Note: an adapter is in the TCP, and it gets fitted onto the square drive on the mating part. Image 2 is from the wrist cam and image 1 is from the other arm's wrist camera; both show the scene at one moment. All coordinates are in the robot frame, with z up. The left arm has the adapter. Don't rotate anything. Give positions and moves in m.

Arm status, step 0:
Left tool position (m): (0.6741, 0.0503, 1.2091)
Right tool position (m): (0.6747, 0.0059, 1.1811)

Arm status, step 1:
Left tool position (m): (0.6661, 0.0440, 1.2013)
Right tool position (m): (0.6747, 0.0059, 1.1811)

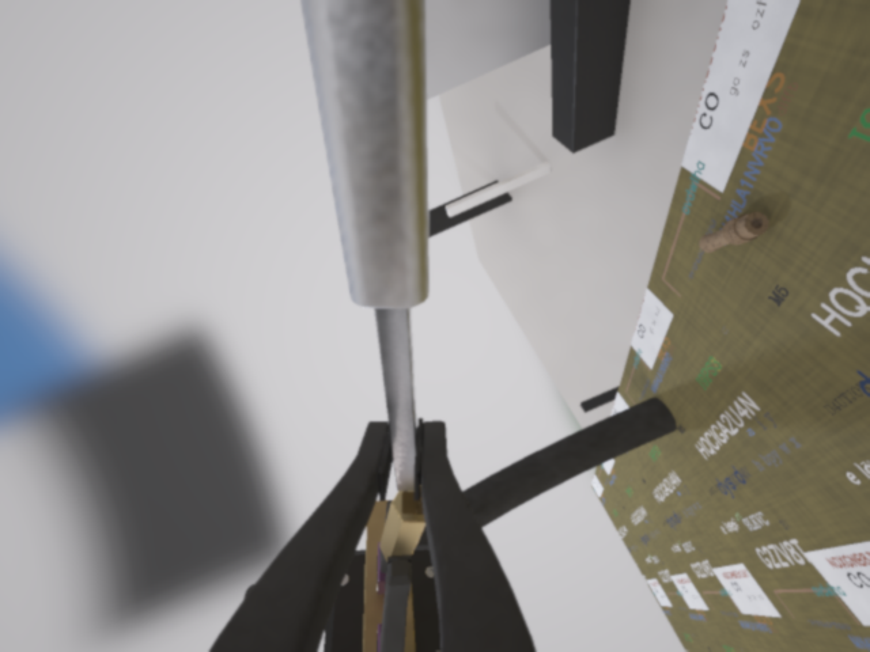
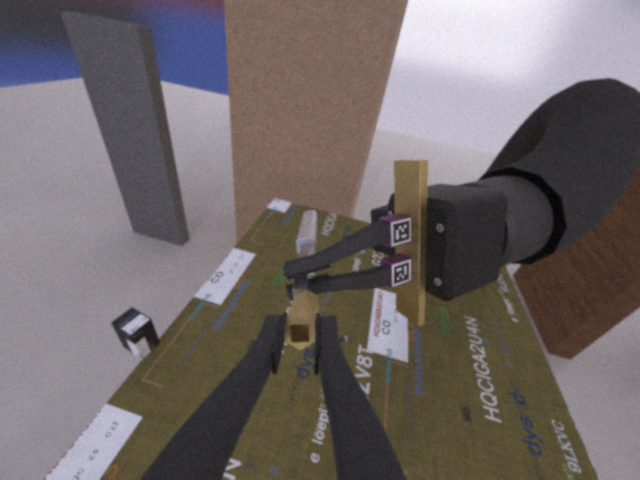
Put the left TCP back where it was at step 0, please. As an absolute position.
(0.6741, 0.0503, 1.2091)
